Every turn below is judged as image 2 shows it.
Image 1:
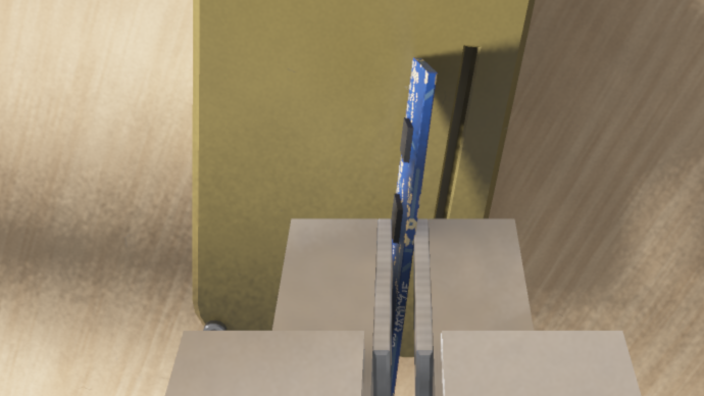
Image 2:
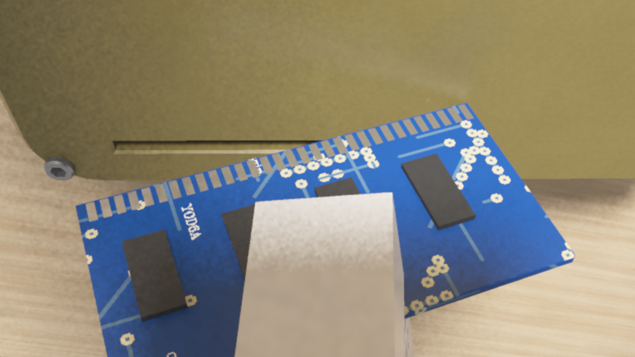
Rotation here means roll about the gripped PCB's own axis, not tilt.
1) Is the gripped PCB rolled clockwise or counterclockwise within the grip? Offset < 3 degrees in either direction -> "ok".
clockwise
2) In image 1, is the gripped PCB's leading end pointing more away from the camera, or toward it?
away
